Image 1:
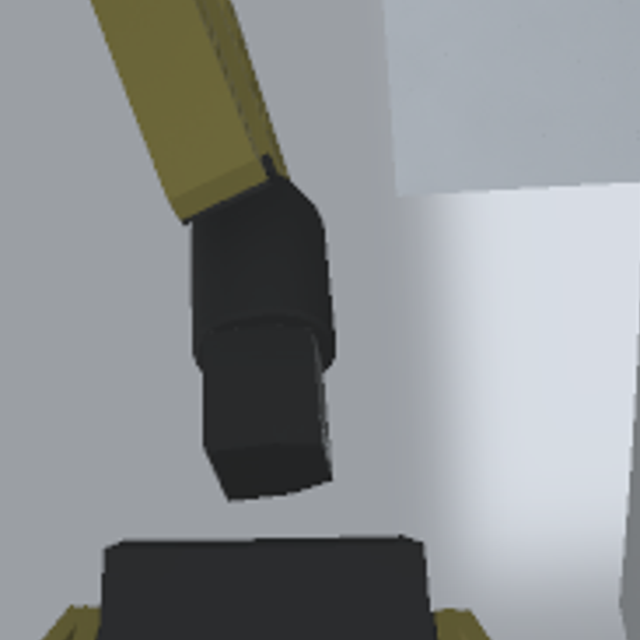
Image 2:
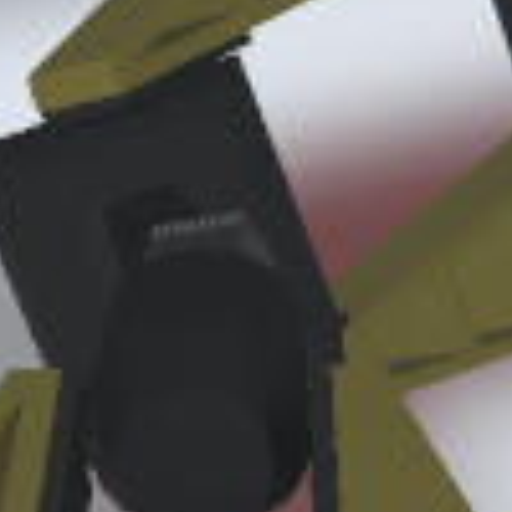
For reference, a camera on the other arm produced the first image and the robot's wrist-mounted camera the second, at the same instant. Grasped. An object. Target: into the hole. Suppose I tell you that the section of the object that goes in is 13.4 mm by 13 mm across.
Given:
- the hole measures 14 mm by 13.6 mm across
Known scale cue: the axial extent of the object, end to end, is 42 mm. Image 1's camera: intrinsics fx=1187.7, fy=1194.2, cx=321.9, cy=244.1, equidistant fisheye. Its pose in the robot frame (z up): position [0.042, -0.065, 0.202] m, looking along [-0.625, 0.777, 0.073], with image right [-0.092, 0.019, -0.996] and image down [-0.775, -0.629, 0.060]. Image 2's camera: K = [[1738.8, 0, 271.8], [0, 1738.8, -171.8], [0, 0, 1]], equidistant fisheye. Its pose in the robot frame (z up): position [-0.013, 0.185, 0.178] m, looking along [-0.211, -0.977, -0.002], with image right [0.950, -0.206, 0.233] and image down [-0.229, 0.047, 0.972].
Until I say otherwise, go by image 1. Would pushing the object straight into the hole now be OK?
Not yet. Tilt the object's tail end 2 deg right, pivoting on its leading end. Roll it 9 deg counterclockwise, as seen from its tail end. Move the object 1 mm right and 6 mm farther from the camera. Then push it straight in.
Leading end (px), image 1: [271, 471]
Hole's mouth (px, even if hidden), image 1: [284, 584]
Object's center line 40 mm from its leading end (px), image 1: [257, 214]
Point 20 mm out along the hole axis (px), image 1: [281, 439]
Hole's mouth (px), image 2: [154, 257]
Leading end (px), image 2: [210, 281]
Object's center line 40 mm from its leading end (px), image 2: [195, 451]
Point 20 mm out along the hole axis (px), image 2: [138, 317]
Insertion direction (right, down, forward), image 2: [0.01, -0.04, 1.00]
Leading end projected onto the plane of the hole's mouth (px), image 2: [215, 248]
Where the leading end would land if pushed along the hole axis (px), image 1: [273, 562]
